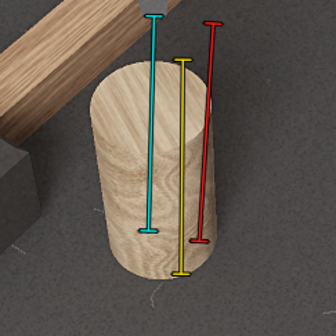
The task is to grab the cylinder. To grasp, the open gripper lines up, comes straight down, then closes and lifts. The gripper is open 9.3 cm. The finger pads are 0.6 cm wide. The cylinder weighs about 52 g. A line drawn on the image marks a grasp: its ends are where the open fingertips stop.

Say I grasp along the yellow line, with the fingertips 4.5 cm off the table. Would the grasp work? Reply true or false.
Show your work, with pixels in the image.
Open fingertips: (182, 59) and (181, 274)
Way in: clear.
The fingers overlap it by 2.6 cm from their tips.
Width at the pads: 3.8 cm
Once gripped, the pads press on it about 10° from head-on.
Weight: about 52 g
Center of mass: (157, 174), 0.9 cm horizontally from the middle of where it's gripped
The pads can hold that.
Answer: true
